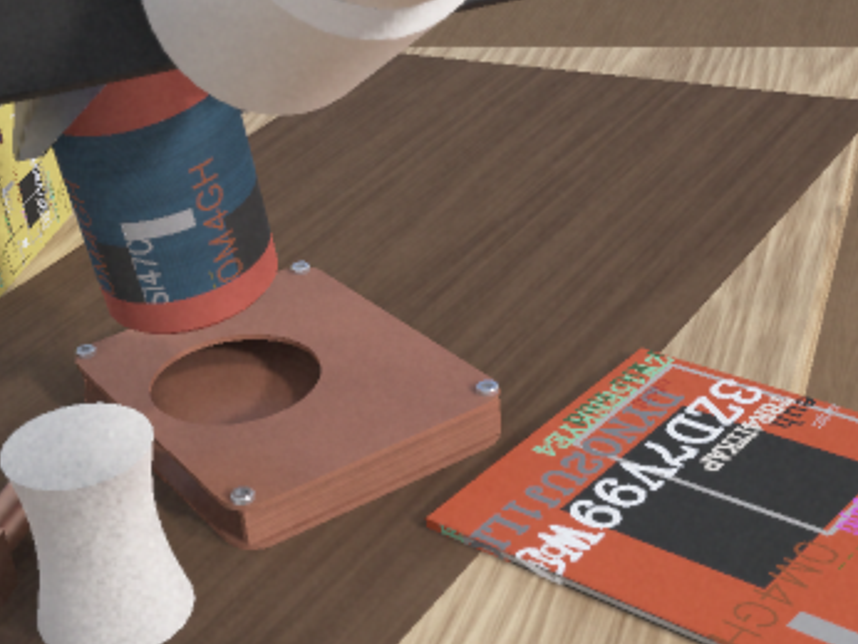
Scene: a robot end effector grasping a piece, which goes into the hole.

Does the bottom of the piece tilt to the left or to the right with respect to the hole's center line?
Right

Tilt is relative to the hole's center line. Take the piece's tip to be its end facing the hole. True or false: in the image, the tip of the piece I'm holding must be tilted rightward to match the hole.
False

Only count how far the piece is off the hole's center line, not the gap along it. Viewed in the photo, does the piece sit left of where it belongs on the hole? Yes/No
Yes

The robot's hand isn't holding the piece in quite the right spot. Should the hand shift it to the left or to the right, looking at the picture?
It should shift it to the right.

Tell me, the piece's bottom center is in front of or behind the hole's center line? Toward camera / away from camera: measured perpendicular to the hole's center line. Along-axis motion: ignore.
In front

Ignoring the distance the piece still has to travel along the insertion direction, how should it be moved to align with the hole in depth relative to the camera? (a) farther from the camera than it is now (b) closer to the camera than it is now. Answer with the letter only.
a

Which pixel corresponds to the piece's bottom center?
(193, 286)

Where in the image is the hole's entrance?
(234, 377)

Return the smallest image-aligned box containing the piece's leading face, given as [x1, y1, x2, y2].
[115, 242, 272, 334]

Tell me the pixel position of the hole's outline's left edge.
(149, 391)

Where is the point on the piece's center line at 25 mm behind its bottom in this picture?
(171, 215)

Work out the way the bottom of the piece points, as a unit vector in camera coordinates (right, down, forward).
[0.24, 0.73, 0.64]

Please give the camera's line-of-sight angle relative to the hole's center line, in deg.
60°

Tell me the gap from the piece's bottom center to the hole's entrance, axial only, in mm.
40.4 mm

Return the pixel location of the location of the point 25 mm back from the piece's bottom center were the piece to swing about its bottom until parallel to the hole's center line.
(180, 210)

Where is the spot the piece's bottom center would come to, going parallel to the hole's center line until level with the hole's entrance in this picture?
(212, 399)

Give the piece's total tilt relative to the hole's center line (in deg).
7°
